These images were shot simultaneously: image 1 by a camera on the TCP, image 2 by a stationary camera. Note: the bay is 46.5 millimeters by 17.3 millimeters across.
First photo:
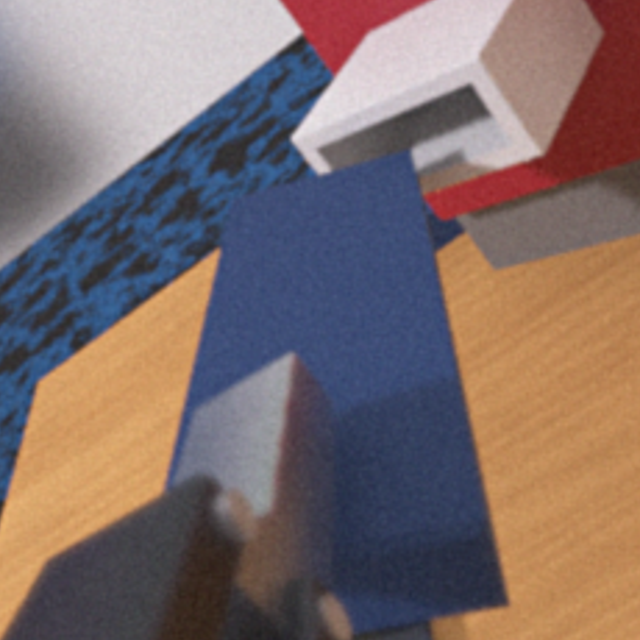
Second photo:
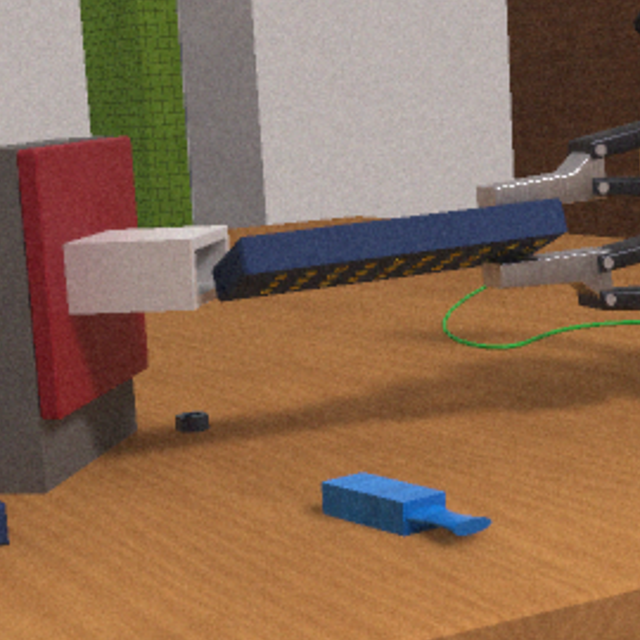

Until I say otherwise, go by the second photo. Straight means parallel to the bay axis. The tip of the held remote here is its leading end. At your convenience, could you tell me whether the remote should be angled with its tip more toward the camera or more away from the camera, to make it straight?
Away
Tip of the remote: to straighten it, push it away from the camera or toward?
Away
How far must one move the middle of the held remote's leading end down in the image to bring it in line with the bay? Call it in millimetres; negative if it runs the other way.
-2.1
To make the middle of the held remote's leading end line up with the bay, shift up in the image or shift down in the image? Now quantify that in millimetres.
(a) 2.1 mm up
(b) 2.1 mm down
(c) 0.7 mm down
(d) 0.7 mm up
a
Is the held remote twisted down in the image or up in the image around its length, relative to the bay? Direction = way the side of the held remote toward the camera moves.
Up
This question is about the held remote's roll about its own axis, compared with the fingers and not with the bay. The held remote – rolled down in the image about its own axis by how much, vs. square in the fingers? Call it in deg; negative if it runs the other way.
-19
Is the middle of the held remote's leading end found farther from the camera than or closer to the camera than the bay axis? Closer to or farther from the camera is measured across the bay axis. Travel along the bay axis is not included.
Closer
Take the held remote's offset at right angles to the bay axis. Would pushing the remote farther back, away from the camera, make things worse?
No
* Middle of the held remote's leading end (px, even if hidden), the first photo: (328, 198)
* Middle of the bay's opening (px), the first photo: (408, 146)
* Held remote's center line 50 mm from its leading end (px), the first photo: (326, 294)
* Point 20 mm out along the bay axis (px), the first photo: (374, 201)
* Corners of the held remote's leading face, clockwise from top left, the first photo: (240, 200), (406, 154), (417, 197), (254, 241)
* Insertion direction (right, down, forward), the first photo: [0.47, -0.67, 0.57]
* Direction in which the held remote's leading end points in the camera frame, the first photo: [0.10, -0.45, 0.89]
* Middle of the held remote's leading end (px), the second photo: (227, 271)
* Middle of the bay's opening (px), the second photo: (212, 266)
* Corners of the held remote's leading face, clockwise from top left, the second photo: (237, 242), (243, 272), (217, 298), (211, 270)
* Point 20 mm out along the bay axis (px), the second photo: (262, 264)
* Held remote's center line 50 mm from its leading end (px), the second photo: (350, 254)
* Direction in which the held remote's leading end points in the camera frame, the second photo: [-0.92, 0.15, -0.35]
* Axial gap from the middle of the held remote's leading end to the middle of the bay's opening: 10.9 mm
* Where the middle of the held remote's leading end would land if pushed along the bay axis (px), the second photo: (198, 272)
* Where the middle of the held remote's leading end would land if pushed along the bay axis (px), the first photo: (346, 171)
